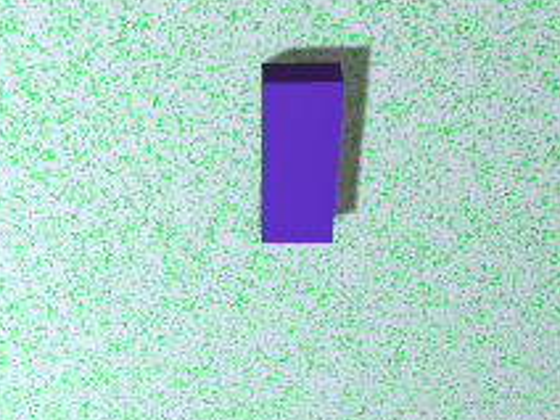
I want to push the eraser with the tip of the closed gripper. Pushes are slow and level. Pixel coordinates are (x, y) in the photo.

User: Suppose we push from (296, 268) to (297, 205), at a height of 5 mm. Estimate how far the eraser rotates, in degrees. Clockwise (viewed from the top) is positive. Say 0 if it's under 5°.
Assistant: 0
